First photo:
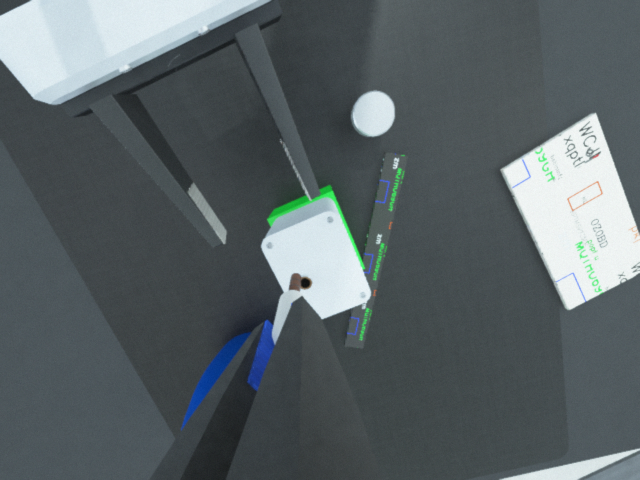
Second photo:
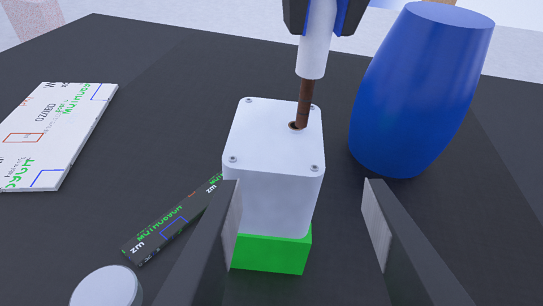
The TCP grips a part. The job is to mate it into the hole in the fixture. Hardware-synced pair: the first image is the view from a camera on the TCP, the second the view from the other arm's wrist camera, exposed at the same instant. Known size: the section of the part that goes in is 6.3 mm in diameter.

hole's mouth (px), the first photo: (304, 283)
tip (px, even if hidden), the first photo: (296, 277)
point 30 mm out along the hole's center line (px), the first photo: (302, 307)
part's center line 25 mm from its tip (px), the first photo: (293, 297)
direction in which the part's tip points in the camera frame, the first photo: [-0.02, -0.29, 0.96]
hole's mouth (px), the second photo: (296, 125)
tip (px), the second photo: (300, 126)
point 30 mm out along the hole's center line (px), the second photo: (304, 75)
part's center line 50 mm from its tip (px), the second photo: (317, 26)
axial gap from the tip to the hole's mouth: 5.7 mm
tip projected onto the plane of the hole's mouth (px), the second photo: (299, 134)
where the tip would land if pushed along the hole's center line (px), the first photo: (296, 273)

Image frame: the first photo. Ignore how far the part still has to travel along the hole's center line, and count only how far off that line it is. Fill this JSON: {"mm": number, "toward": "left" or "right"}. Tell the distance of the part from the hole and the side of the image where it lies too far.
{"mm": 5.7, "toward": "left"}

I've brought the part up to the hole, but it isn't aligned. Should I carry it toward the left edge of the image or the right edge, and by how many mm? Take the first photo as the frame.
The right edge, 5.7 mm

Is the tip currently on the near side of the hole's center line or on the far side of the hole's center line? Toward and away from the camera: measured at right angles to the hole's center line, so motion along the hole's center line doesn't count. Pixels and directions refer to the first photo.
near side

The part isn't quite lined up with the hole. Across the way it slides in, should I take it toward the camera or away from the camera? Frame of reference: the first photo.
away

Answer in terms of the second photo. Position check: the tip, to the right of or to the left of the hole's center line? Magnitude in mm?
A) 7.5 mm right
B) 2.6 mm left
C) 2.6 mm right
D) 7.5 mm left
C
